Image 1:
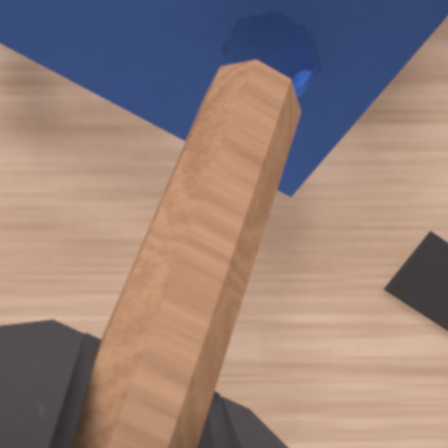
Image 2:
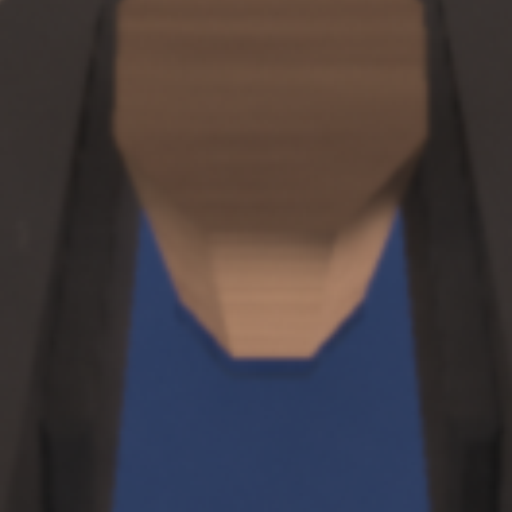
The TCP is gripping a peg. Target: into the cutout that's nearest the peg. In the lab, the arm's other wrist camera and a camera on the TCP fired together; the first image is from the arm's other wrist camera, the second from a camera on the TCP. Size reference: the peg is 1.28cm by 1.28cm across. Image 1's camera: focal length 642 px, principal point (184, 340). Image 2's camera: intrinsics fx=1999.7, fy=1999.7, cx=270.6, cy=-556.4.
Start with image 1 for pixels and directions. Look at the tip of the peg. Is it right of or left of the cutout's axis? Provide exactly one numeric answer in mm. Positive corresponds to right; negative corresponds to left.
0
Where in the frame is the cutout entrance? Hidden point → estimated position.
(270, 59)
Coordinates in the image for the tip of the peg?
(252, 102)
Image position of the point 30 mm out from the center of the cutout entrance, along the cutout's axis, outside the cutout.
(216, 205)
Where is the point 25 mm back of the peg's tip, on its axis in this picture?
(203, 235)
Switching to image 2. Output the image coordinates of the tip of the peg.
(271, 258)
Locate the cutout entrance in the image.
(269, 274)
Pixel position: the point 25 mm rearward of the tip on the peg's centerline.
(271, 210)
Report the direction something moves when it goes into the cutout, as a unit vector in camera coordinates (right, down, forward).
[0.00, 0.47, 0.88]
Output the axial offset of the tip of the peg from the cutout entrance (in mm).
10
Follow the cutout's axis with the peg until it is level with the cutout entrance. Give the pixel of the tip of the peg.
(271, 274)
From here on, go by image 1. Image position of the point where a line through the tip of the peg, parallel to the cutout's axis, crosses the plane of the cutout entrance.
(269, 58)
